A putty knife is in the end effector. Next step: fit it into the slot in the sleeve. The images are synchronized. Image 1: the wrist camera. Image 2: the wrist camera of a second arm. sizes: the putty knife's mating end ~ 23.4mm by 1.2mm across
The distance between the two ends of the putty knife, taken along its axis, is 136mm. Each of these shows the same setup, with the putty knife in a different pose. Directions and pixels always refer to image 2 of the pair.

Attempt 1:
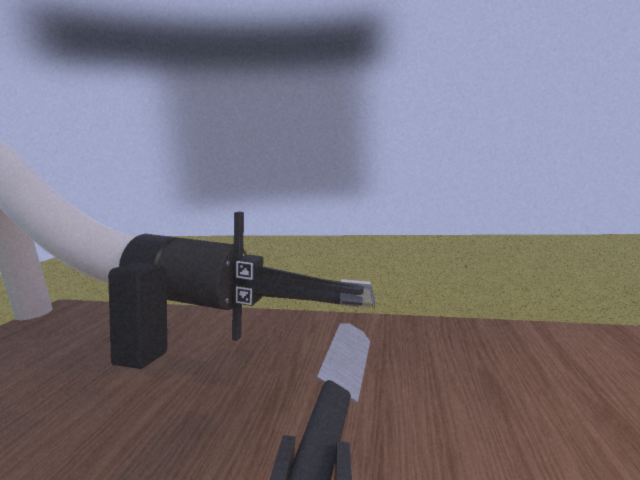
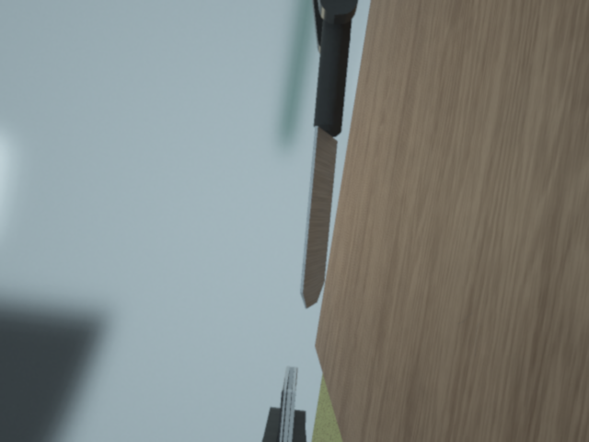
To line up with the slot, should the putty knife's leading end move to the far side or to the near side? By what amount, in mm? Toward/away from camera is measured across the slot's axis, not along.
1.5 mm to the far side
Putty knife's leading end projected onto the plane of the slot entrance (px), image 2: (305,380)
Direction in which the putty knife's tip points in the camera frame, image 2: [-0.09, 1.00, 0.04]

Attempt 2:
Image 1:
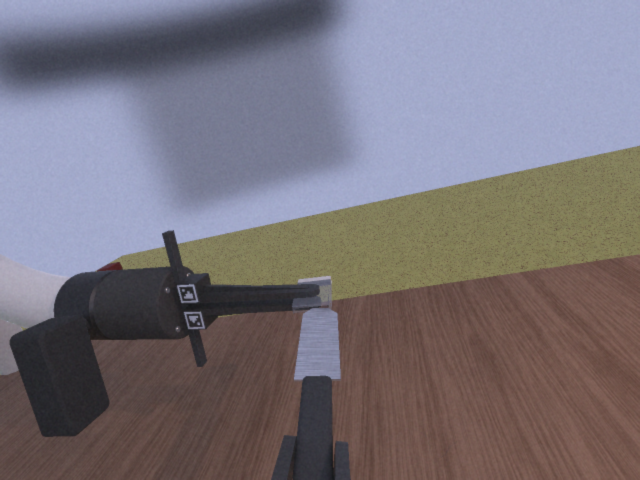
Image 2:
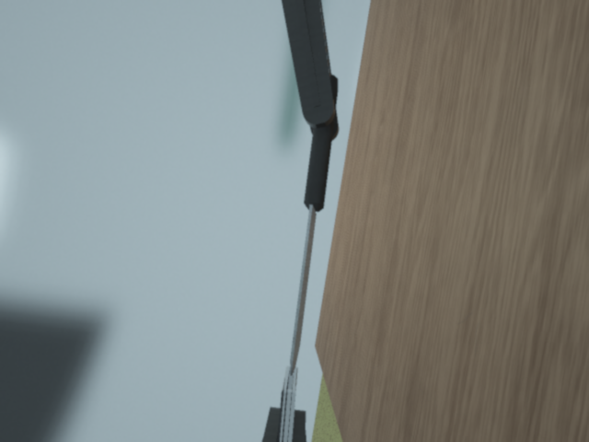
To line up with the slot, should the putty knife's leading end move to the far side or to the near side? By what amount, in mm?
6.1 mm to the near side
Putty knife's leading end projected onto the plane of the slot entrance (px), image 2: (293,372)
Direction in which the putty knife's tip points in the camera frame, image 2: [-0.13, 0.98, -0.13]

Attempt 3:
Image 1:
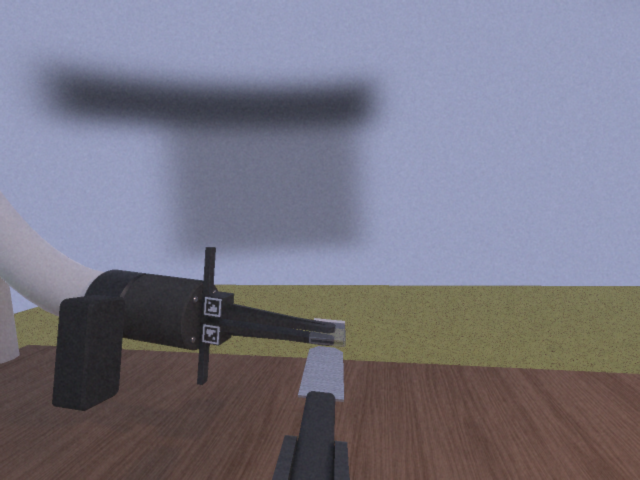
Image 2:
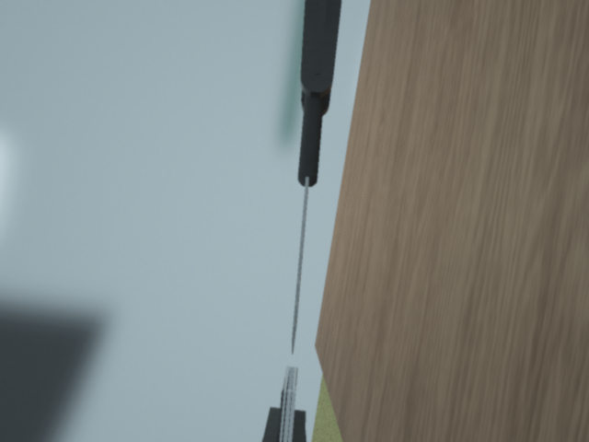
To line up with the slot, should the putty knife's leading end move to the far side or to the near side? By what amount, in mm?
0.0 mm
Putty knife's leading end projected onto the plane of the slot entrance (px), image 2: (290,377)
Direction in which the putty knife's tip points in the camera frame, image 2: [-0.09, 0.99, -0.13]

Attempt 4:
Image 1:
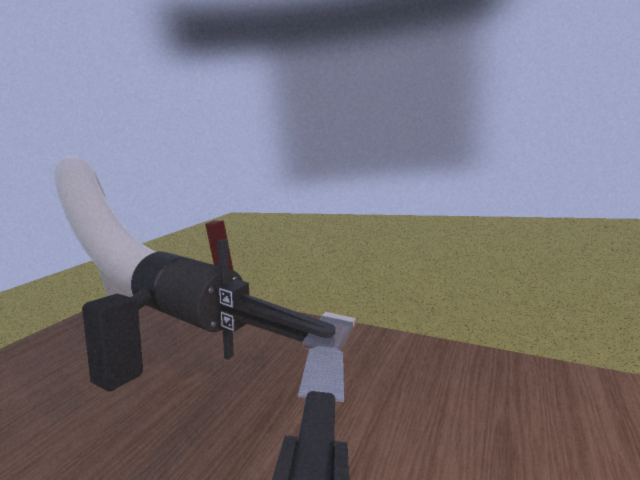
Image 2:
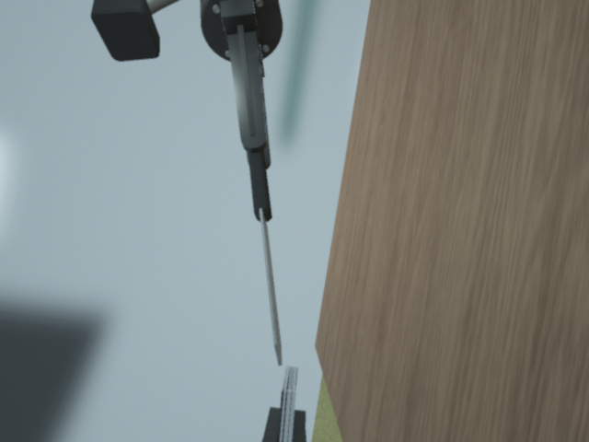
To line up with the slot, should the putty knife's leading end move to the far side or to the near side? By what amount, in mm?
6.5 mm to the near side
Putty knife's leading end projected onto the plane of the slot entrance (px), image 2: (279,370)
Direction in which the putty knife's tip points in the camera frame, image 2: [0.14, 0.90, -0.41]

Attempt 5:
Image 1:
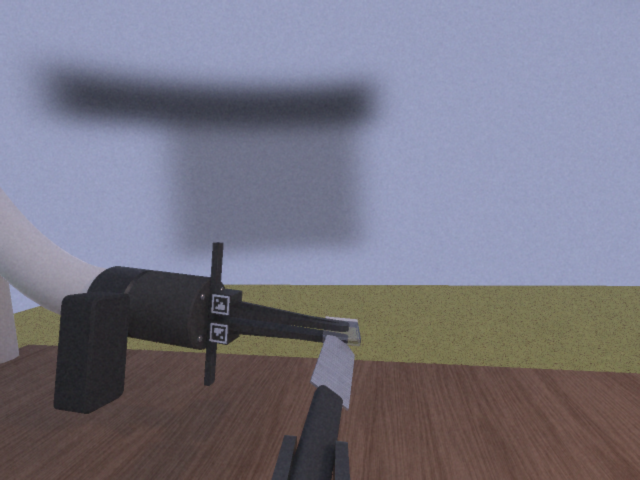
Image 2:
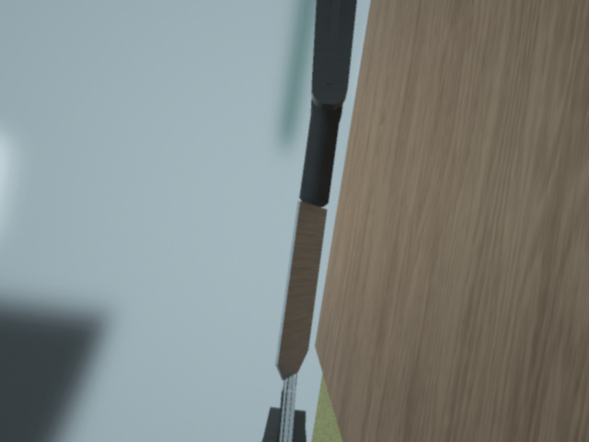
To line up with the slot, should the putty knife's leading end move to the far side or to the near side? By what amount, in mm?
0.1 mm to the far side
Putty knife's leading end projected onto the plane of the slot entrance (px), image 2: (290,377)
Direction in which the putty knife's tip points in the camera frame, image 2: [-0.14, 0.99, -0.04]
